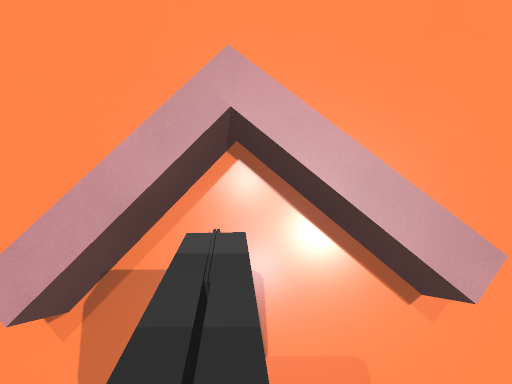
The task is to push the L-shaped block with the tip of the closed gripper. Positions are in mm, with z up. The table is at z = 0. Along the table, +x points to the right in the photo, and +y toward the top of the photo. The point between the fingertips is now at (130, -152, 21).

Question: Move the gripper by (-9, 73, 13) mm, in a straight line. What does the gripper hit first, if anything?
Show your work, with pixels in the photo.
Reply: Path of the gripper's tip: (219, 248) to (194, 14)
Height above the table: 21 mm to 33 mm
After 31 mm, a finger hits the L-shaped block at (187, 147).
Answer: The L-shaped block

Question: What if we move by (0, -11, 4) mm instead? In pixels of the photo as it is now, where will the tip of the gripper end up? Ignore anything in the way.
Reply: (217, 288)

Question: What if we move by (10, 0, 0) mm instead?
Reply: (254, 248)
